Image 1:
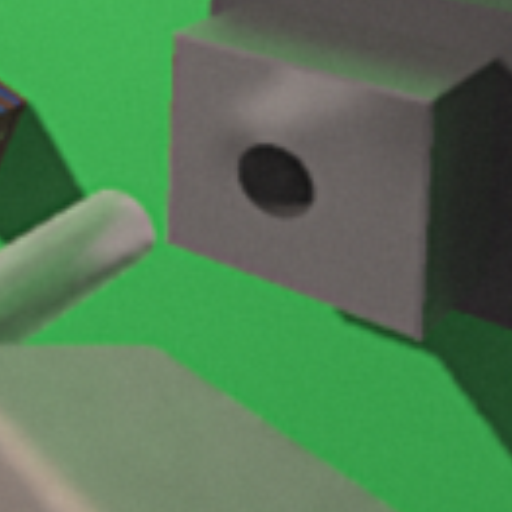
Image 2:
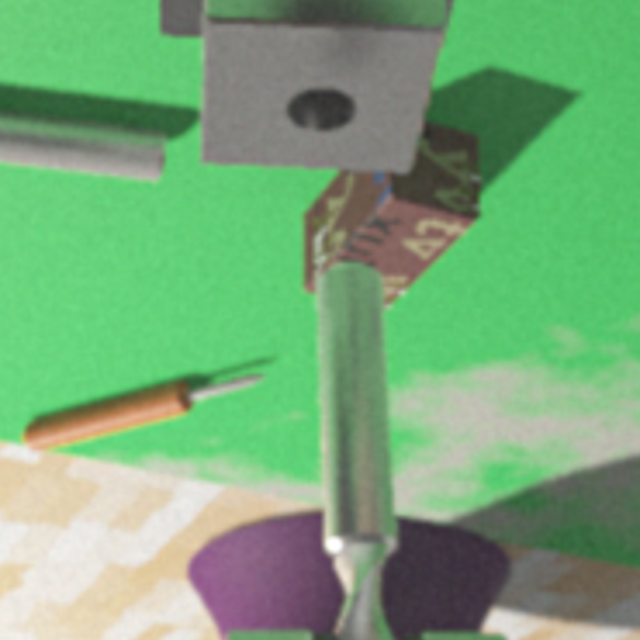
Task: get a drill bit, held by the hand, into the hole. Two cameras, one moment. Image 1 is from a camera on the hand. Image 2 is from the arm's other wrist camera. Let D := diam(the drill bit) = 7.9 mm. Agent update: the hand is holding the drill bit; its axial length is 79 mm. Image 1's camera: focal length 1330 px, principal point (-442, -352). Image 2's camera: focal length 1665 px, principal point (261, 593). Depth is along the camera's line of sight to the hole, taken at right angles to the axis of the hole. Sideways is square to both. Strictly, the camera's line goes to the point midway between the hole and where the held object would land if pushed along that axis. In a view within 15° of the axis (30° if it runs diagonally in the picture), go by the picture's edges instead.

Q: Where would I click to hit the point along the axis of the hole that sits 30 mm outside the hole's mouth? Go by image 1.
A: (152, 259)
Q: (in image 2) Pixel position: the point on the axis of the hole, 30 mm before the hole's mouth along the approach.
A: (323, 338)
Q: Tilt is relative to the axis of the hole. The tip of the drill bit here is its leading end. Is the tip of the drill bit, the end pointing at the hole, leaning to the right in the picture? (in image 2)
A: No
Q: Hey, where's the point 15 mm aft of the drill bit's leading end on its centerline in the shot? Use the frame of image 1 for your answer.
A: (53, 268)
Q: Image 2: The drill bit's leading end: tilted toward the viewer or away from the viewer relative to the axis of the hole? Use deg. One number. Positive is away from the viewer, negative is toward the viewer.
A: 0
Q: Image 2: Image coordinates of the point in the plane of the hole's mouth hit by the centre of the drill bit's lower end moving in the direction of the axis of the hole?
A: (347, 160)
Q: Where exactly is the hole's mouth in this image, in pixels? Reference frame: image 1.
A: (275, 181)
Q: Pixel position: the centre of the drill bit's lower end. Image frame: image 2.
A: (349, 275)
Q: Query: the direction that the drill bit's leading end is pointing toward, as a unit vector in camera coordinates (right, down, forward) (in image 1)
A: [0.76, -0.03, 0.65]
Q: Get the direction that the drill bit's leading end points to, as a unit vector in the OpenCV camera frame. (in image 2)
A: [-0.02, -0.94, 0.34]
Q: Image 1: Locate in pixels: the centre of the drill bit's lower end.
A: (122, 224)
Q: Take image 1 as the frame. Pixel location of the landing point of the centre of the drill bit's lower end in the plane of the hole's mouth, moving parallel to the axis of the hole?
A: (187, 186)
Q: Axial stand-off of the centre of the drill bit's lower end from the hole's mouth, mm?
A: 16.2 mm
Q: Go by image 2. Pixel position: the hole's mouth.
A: (321, 110)
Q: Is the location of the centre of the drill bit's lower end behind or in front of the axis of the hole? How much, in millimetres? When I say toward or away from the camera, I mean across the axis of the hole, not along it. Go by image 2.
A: behind, 10.2 mm
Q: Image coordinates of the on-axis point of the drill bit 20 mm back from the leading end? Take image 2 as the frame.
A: (355, 428)
